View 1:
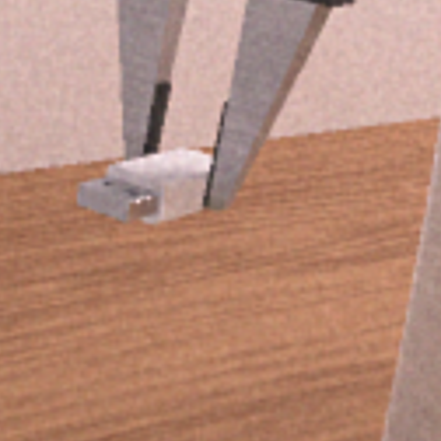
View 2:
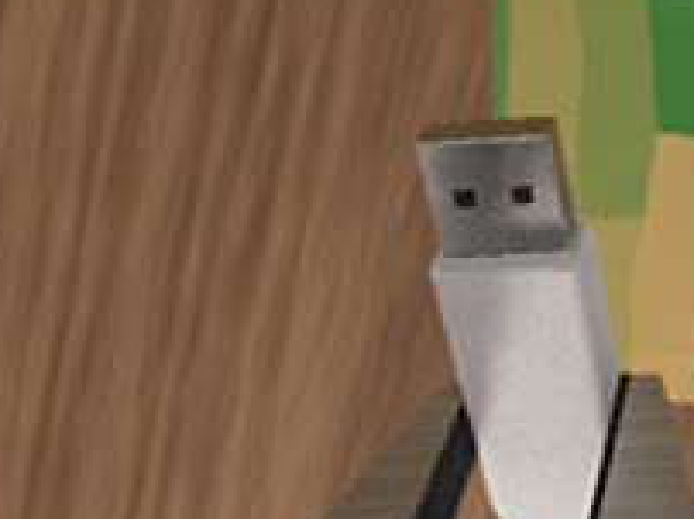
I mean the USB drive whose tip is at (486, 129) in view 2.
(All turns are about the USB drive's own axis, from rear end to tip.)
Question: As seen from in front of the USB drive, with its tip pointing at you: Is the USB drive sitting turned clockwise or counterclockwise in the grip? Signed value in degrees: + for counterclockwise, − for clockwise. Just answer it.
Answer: 0.0
